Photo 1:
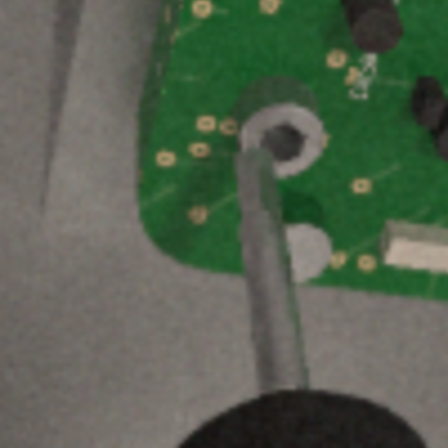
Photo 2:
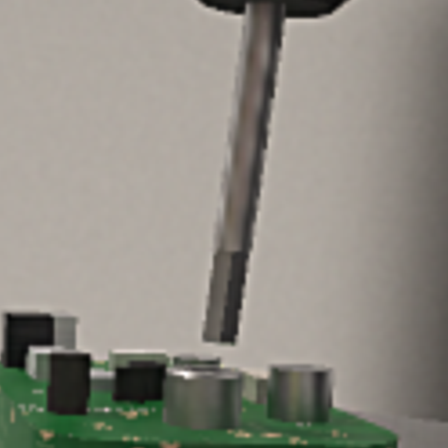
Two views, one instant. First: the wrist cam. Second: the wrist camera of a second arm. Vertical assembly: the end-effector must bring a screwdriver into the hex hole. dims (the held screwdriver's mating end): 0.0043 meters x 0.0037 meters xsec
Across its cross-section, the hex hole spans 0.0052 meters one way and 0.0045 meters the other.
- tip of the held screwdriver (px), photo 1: [253, 161]
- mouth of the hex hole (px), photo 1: [282, 143]
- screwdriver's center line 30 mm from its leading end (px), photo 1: [285, 399]
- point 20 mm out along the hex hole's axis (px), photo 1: [308, 271]
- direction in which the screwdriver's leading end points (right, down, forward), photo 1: [-0.06, -0.49, 0.87]
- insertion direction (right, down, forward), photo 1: [-0.08, -0.43, 0.90]
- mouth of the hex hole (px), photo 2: [205, 369]
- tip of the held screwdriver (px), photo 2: [218, 342]
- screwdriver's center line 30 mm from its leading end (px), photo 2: [258, 59]
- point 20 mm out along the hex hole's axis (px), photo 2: [218, 188]
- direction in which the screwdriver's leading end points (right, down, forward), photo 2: [-0.11, 0.98, 0.19]
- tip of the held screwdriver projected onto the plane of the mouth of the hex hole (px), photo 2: [216, 373]
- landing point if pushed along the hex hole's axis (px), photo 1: [250, 142]
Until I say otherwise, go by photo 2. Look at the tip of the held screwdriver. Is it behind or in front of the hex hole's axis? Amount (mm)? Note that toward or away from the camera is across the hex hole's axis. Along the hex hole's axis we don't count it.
in front, 3.0 mm
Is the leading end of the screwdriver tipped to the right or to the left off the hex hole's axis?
left
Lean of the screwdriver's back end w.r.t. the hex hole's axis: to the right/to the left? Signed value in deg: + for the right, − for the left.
4
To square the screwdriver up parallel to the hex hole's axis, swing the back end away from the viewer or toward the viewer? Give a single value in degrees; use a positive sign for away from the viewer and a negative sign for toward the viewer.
-1
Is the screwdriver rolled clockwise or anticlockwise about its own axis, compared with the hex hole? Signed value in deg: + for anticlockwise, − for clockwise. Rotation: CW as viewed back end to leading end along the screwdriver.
15
